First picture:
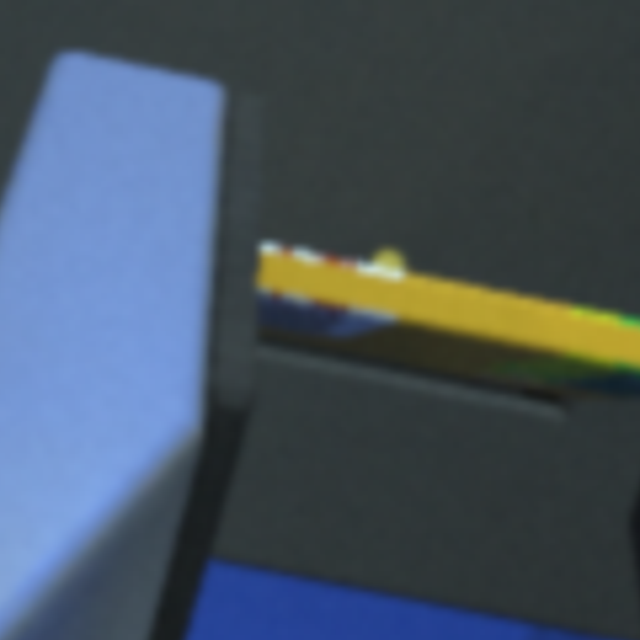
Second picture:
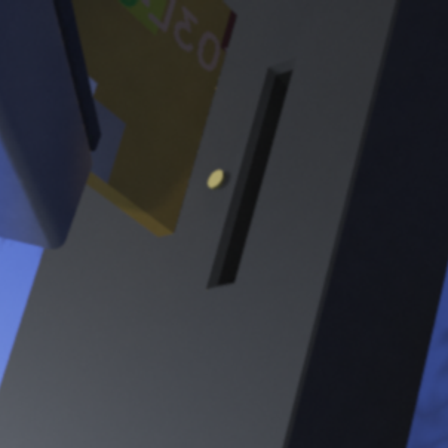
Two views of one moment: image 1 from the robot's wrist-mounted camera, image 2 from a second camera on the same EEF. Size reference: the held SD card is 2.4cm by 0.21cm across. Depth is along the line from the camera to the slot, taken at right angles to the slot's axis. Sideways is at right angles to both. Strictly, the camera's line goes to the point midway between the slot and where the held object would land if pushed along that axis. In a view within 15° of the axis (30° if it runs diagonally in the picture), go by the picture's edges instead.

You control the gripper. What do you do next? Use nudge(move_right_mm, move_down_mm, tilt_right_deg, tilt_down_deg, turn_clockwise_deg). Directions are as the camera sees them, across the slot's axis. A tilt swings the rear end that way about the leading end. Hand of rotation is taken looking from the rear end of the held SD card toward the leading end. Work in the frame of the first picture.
nudge(-0.2, 0.0, 0, 0, 0)

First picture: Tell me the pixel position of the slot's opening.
(373, 346)

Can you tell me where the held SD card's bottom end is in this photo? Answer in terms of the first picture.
(394, 342)

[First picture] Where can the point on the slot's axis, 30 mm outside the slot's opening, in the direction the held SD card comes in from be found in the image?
(456, 325)

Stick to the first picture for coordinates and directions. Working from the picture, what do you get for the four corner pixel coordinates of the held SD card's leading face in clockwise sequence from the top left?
(200, 283), (594, 364), (589, 401), (192, 320)

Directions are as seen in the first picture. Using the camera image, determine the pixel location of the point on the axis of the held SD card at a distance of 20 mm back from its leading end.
(452, 327)

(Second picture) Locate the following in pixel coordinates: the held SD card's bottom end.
(199, 125)

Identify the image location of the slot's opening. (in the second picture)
(251, 171)

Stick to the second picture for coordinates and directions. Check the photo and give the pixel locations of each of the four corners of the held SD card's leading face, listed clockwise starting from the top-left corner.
(223, 22), (238, 16), (175, 234), (159, 238)

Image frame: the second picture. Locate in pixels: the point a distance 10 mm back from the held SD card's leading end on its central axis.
(124, 60)

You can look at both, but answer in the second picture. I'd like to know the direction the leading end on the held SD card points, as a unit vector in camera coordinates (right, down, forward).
[0.64, 0.34, 0.69]

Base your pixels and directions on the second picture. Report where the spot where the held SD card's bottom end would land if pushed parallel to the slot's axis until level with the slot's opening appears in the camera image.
(252, 170)

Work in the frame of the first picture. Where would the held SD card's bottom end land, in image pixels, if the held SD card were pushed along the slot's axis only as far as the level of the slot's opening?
(376, 347)
